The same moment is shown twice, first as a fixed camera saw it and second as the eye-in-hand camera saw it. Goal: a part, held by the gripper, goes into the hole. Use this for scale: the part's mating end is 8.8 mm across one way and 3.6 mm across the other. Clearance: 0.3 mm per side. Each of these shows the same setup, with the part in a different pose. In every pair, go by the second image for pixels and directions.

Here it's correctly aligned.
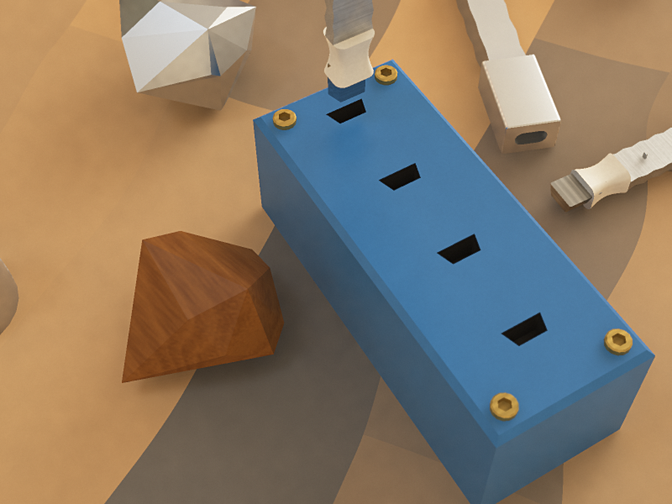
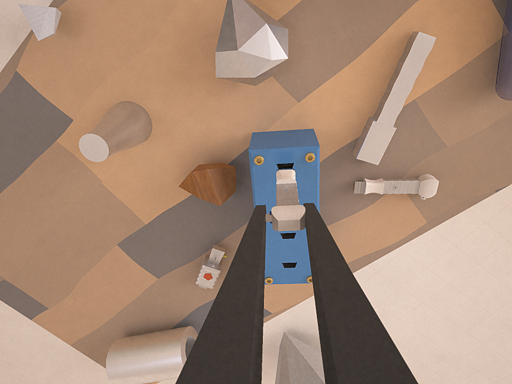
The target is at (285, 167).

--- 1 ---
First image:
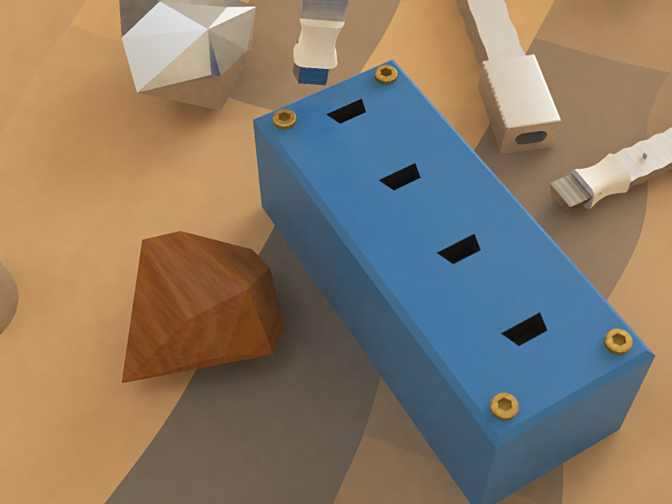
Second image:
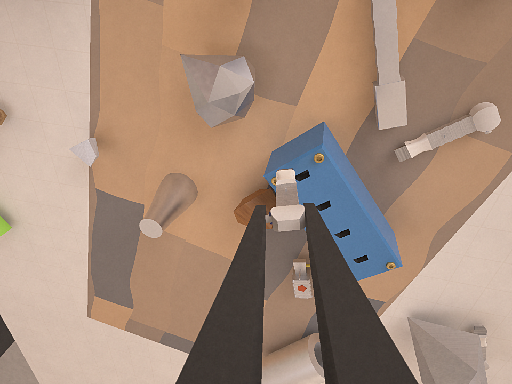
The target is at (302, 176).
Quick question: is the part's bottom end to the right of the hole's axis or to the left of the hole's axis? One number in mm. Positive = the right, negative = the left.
-9.5

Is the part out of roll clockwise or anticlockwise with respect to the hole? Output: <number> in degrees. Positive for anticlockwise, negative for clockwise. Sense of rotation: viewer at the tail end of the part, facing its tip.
-28

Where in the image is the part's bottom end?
(285, 171)

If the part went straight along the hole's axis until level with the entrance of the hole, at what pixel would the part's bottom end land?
(286, 167)

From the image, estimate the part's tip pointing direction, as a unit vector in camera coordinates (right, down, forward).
[0.05, -0.46, 0.89]

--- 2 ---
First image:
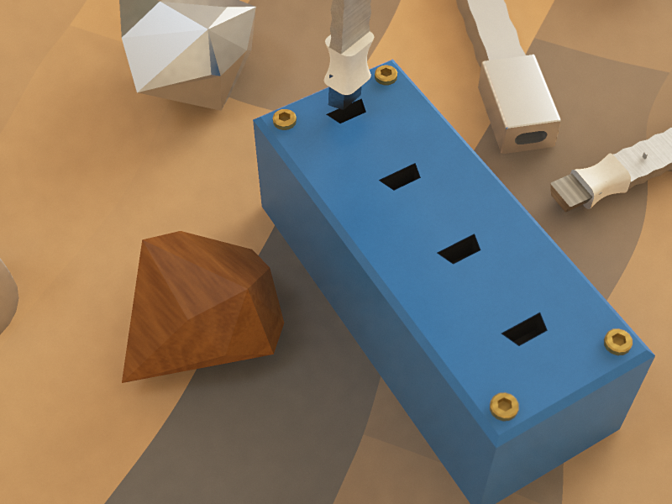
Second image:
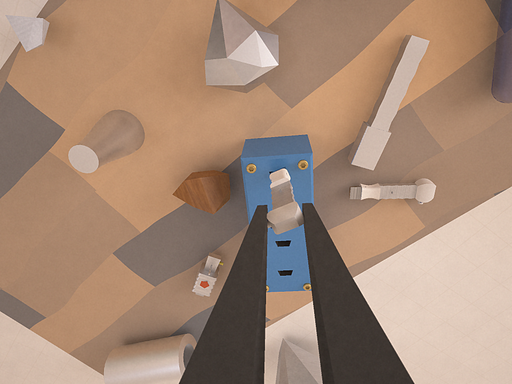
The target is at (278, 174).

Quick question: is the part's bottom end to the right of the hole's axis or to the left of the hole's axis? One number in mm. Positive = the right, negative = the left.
0.6

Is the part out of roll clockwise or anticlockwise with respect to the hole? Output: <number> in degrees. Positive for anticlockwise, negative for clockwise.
20

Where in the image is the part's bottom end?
(279, 172)

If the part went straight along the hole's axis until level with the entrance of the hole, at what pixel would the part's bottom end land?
(279, 170)

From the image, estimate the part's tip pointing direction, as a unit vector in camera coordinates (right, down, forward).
[0.00, -0.45, 0.89]

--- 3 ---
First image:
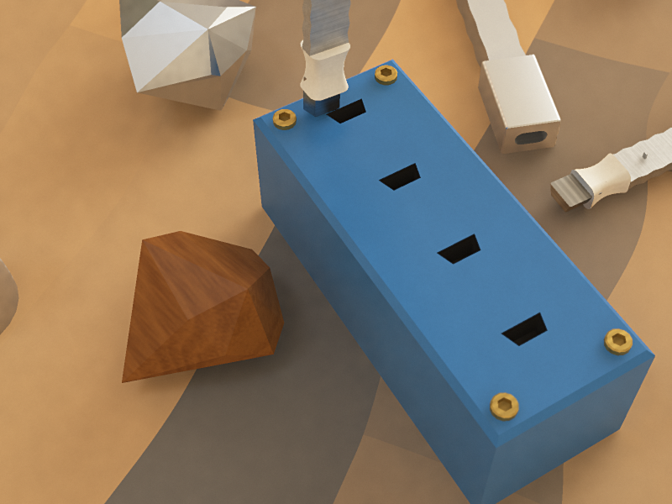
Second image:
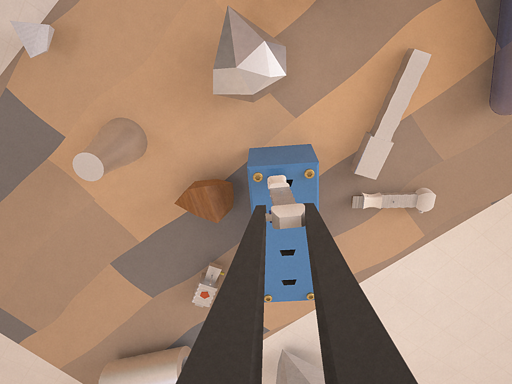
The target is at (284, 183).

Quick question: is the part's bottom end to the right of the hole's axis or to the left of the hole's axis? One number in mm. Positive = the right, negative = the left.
-4.5

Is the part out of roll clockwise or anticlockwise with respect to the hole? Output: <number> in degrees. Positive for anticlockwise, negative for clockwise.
0

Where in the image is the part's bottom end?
(275, 178)

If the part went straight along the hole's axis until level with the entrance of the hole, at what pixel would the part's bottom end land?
(275, 178)

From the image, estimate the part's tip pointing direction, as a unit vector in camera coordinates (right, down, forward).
[-0.06, -0.37, 0.93]
